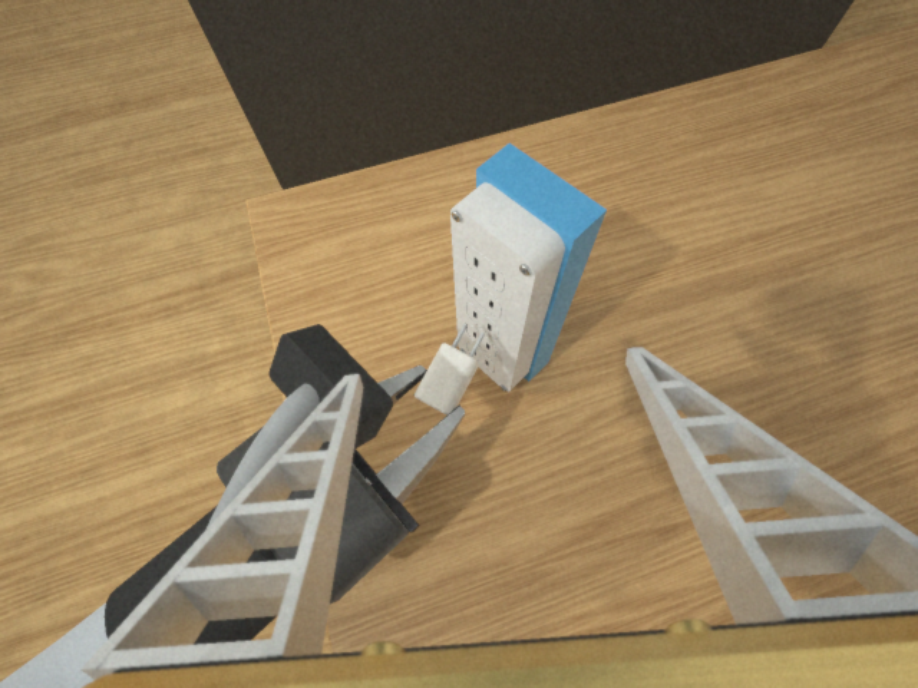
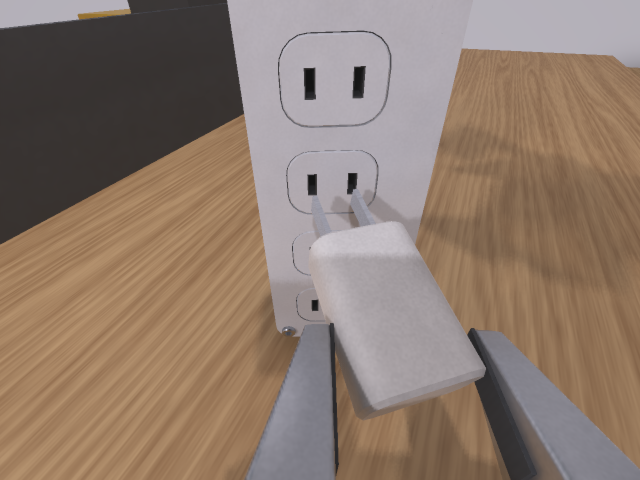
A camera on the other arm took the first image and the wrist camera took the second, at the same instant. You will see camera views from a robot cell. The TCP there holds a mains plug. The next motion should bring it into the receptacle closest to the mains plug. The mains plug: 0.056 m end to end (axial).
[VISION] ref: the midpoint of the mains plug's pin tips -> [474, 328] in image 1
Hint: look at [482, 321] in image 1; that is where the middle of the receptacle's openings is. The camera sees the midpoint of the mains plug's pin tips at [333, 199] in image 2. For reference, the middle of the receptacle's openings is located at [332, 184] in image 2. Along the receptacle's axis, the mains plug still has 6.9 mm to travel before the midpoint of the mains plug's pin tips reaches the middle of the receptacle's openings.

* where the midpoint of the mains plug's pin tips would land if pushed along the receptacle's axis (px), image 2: [332, 187]
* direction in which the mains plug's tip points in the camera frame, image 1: [0.48, -0.87, 0.11]
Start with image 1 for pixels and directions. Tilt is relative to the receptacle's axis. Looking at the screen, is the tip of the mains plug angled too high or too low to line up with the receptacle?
Too high
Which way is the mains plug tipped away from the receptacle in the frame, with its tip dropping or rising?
rising
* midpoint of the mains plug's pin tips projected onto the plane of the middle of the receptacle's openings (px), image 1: [482, 321]
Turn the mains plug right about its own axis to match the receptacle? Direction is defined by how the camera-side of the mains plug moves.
no
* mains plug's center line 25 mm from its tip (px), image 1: [456, 363]
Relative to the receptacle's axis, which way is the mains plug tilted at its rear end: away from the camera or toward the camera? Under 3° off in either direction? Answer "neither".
away
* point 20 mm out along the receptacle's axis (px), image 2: [337, 222]
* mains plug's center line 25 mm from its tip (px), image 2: [364, 268]
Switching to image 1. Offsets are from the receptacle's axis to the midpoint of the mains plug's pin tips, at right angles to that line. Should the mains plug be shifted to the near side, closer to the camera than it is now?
Yes
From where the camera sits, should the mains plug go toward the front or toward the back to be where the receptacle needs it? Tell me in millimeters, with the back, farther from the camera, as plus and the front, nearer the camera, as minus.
-0.9 mm
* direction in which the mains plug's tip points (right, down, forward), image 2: [-0.27, -0.77, 0.58]
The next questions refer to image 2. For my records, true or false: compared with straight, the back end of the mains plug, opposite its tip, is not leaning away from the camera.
False
